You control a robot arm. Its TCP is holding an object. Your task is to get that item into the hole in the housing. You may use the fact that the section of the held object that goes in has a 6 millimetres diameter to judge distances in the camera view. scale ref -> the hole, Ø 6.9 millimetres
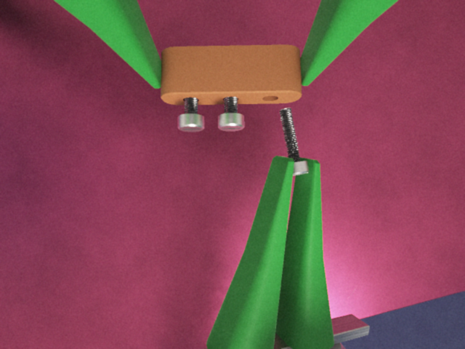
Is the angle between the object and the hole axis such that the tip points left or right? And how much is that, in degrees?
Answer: left, 8°

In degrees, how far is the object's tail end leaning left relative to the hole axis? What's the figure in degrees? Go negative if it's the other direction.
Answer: -8

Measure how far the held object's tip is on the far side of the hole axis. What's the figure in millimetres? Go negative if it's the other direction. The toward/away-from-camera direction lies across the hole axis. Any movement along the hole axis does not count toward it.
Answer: 13

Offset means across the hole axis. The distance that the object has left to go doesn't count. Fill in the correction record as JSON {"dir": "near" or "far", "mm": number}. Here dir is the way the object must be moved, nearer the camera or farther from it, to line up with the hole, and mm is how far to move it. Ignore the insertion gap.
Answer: {"dir": "near", "mm": 13}
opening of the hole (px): (270, 98)
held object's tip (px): (285, 109)
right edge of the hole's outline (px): (278, 98)
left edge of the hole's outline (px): (262, 99)
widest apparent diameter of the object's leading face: 12 px
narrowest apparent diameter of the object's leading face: 3 px
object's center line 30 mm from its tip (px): (296, 172)
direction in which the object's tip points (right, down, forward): [-0.16, -0.98, 0.09]
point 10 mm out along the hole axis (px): (271, 121)
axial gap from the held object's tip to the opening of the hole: 1 mm
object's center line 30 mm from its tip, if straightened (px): (287, 173)
